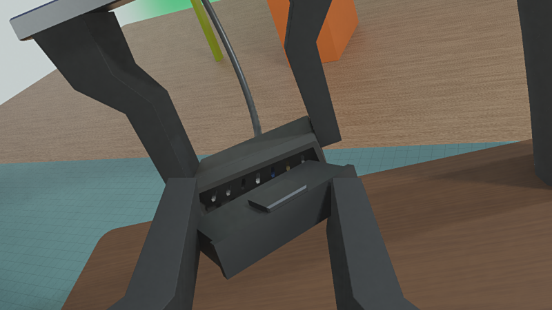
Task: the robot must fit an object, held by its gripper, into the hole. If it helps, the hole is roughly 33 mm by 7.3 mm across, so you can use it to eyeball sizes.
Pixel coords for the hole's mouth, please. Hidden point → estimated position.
[257, 184]

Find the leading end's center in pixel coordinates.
[257, 202]

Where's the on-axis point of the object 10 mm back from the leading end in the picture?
[278, 211]

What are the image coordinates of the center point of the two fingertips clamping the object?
[264, 205]

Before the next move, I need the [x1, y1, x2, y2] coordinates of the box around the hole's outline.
[192, 146, 324, 220]

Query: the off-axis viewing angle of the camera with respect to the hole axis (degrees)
24°

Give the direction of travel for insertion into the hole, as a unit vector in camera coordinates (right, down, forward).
[0.02, -0.27, 0.96]

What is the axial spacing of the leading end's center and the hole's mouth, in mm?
9.5 mm

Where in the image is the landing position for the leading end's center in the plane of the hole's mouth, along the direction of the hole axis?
[258, 184]

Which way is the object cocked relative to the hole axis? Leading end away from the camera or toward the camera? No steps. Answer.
away

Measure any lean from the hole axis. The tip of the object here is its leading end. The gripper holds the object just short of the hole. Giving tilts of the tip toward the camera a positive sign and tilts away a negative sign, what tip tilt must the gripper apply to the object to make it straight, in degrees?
+17°

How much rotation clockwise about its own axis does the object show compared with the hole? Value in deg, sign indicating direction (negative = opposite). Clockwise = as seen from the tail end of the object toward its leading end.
6

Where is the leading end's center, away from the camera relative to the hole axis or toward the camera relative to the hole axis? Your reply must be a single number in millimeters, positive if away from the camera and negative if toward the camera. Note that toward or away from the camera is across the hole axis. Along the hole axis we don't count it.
0.1

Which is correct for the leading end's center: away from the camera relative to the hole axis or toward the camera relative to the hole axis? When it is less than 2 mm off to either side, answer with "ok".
ok

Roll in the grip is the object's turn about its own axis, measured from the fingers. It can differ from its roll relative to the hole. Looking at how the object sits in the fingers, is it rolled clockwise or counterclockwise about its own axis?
counterclockwise
